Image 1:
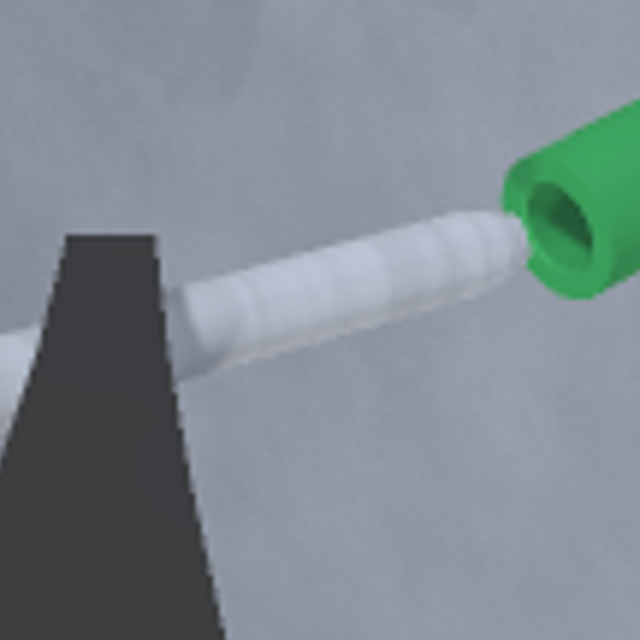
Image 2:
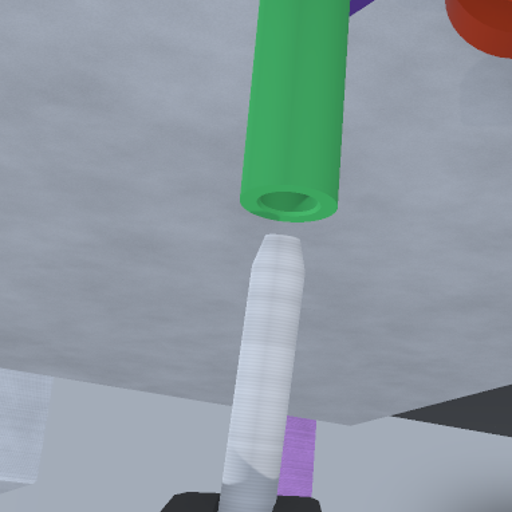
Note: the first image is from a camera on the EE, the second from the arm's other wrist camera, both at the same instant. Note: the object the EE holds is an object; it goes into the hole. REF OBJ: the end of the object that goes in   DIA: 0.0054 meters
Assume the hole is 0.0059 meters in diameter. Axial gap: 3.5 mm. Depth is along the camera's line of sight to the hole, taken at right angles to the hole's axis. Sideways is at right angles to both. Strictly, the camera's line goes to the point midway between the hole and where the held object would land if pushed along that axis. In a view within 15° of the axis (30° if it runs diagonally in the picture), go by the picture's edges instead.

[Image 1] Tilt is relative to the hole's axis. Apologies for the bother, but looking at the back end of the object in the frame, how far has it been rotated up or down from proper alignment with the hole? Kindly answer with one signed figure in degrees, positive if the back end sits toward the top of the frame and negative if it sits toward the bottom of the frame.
+11°

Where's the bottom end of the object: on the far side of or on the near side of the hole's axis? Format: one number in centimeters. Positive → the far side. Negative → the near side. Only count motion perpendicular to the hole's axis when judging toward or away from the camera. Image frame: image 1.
0.0

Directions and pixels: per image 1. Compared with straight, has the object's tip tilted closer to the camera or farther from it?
Closer to the camera.

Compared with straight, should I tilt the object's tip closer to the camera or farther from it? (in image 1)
Farther from the camera.

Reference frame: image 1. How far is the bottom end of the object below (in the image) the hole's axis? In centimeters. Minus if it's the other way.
-0.1
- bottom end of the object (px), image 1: (513, 240)
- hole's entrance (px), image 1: (556, 228)
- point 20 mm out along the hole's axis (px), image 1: (324, 353)
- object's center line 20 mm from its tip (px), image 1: (241, 317)
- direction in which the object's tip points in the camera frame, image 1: [0.84, -0.12, 0.52]
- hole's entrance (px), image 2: (288, 204)
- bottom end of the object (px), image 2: (282, 237)
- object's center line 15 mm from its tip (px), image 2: (263, 387)
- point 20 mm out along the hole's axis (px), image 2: (273, 398)
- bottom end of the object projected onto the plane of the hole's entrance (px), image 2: (285, 205)
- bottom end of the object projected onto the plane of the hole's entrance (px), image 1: (551, 220)

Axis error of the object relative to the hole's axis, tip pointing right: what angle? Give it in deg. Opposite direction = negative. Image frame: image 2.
+3

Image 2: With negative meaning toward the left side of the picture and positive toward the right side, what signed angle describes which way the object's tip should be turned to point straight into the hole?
-3°
